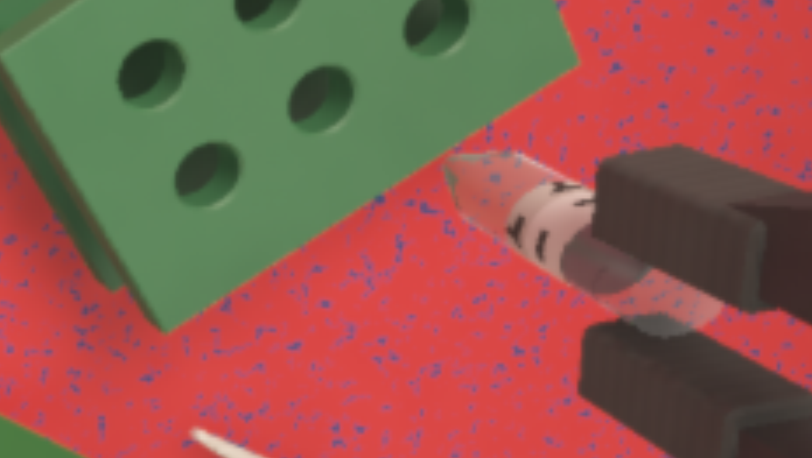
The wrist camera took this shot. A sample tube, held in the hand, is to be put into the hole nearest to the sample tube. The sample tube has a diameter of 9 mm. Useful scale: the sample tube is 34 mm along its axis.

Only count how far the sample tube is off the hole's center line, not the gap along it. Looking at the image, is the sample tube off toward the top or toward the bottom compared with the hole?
It's off toward the bottom of the image.
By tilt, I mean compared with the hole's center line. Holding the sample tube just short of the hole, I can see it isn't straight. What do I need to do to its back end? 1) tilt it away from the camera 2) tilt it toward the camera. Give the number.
1
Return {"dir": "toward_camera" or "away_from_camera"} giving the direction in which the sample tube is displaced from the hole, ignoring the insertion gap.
{"dir": "toward_camera"}
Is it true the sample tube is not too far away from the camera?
Yes
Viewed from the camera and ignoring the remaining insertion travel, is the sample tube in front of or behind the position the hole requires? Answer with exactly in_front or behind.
in_front
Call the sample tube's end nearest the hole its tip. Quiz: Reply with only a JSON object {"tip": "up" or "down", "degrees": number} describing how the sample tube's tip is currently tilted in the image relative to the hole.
{"tip": "up", "degrees": 5.3}
